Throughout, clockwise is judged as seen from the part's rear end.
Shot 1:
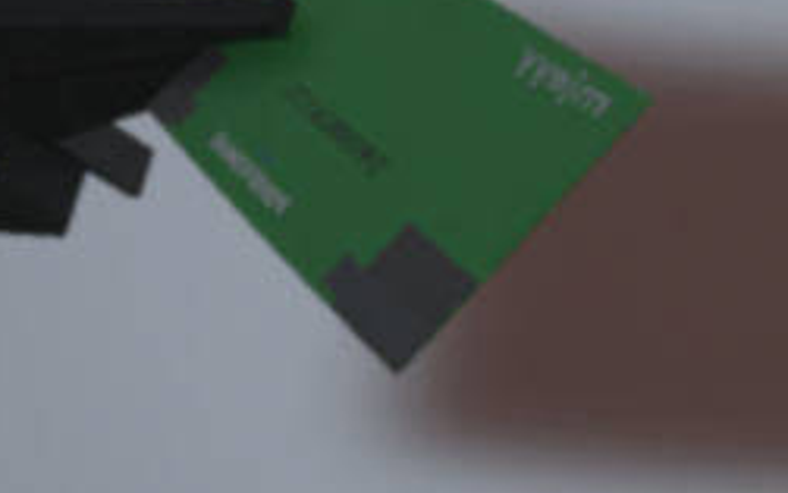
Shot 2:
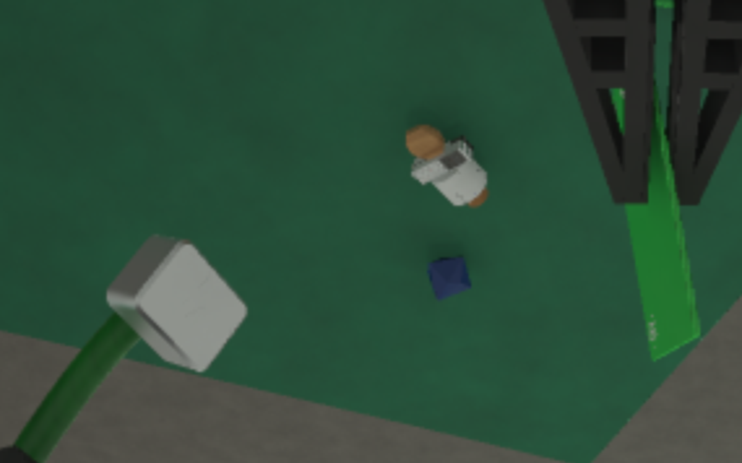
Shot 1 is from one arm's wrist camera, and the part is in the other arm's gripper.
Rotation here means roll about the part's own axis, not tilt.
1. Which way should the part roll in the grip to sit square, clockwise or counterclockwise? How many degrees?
Clockwise, 10°
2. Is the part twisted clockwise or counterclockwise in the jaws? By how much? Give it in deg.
Counterclockwise, 10°
